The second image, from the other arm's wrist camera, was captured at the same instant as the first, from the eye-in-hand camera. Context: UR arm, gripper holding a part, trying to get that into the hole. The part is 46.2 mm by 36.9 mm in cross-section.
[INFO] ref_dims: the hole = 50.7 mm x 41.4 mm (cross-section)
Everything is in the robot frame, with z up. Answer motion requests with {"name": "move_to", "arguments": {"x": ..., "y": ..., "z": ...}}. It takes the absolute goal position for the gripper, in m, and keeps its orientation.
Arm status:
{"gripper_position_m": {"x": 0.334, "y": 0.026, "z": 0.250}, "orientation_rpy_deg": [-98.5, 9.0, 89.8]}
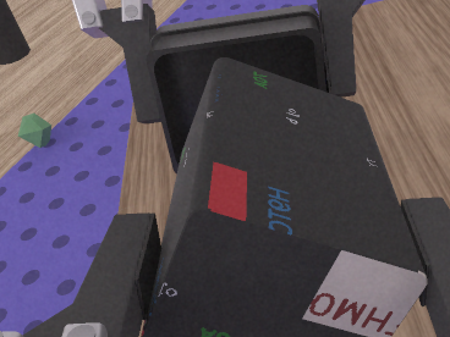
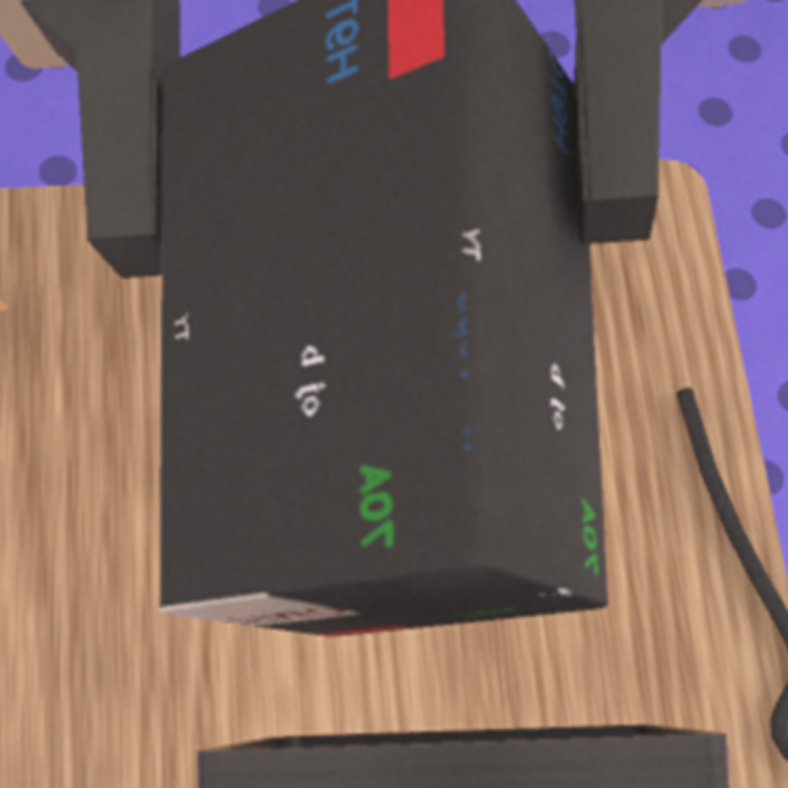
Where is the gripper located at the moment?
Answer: {"x": 0.334, "y": 0.026, "z": 0.250}
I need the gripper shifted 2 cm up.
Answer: {"name": "move_to", "arguments": {"x": 0.334, "y": 0.026, "z": 0.270}}
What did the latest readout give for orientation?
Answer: [-98.5, 9.0, 89.8]
